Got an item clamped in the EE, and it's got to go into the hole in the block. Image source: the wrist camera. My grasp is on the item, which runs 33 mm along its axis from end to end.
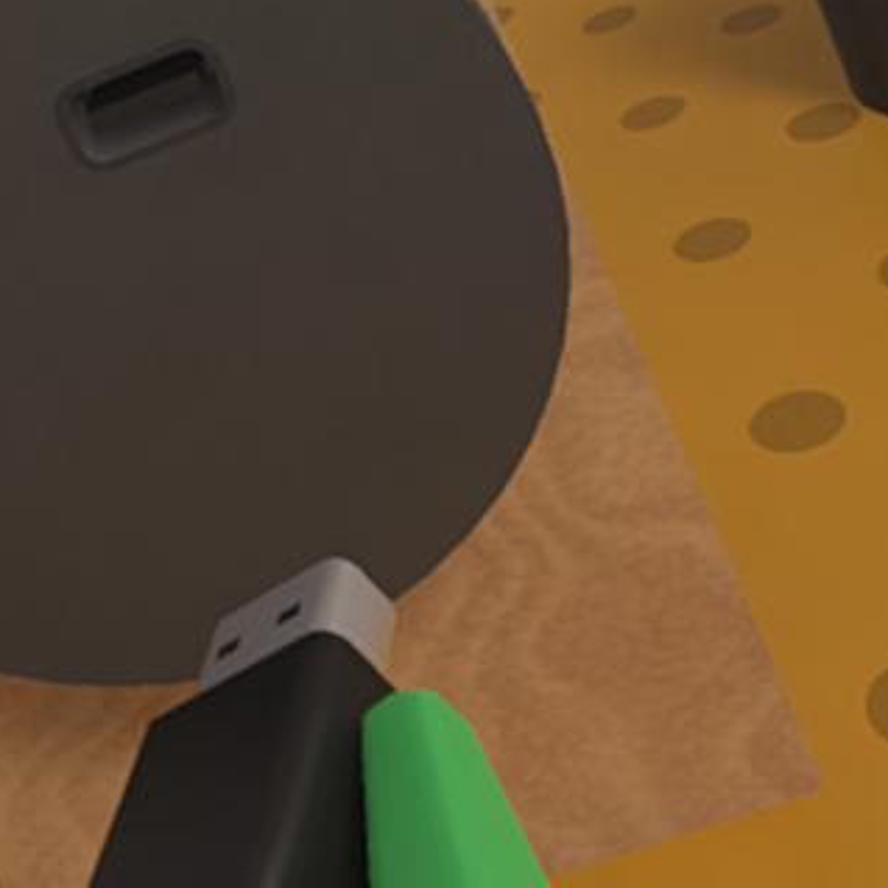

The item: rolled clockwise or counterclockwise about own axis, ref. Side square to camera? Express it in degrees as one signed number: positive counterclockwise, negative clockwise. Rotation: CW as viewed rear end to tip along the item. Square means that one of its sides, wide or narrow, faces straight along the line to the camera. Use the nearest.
-33

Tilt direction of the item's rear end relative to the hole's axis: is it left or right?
Left

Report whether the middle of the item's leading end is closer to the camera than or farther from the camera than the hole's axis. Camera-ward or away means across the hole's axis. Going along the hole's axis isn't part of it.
Farther

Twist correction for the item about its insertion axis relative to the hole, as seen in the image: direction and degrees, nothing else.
clockwise 21°

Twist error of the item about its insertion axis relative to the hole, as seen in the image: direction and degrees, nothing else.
counterclockwise 21°

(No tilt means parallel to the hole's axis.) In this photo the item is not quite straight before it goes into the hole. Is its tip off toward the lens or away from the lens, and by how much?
Toward the lens, 6°

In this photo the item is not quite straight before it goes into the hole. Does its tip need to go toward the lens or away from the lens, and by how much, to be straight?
Away from the lens, 6°

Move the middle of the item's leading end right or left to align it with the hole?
Left
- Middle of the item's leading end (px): (304, 622)
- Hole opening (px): (145, 105)
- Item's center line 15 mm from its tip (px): (261, 772)
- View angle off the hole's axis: 22°
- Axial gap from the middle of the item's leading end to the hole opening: 43.2 mm
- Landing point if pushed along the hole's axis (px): (280, 348)
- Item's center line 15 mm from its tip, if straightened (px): (317, 761)
